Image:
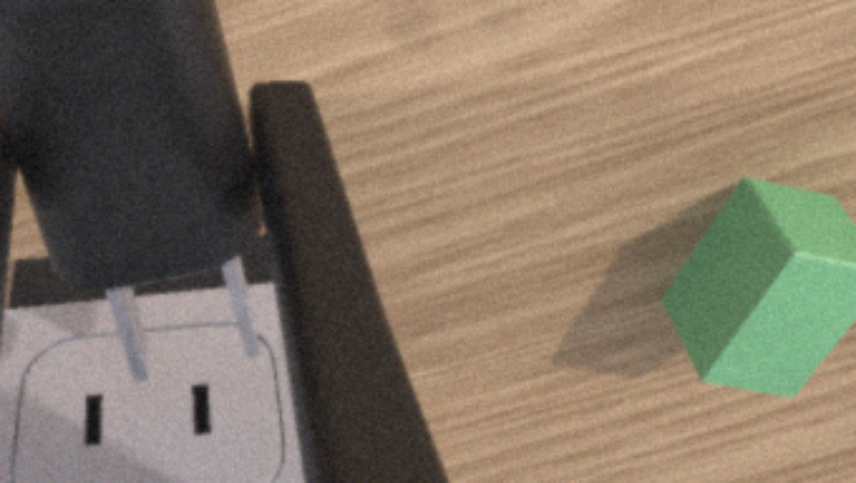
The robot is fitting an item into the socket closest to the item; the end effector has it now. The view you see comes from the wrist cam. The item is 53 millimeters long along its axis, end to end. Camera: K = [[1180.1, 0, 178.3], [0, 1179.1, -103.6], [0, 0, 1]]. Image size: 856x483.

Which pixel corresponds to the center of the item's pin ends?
(196, 350)
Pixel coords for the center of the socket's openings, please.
(147, 414)
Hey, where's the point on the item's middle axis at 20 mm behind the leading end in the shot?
(155, 211)
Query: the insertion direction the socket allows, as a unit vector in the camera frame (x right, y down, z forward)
[0.11, 0.87, 0.48]
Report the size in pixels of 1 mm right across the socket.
8.6
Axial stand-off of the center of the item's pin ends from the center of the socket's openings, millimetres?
9.8 mm
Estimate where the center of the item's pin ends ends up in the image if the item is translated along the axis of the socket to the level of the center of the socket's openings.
(205, 407)
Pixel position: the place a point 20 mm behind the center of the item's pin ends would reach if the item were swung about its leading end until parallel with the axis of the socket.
(177, 220)
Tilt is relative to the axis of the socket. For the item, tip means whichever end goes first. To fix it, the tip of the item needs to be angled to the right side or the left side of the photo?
It needs to be angled to the left side.
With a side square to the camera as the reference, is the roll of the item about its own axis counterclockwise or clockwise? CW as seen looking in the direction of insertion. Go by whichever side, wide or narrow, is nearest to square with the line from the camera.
Clockwise
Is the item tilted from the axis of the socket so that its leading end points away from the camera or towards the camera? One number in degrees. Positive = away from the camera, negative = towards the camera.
-6
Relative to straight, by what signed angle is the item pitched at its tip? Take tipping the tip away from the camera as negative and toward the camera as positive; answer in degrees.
+6°
